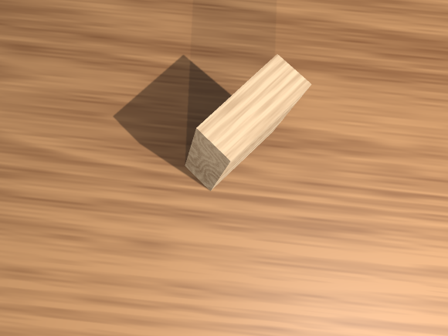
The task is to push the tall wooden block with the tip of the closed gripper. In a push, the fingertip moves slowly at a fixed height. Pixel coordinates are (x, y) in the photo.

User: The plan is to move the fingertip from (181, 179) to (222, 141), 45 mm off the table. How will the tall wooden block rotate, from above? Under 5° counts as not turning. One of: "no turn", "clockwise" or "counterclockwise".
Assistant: no turn
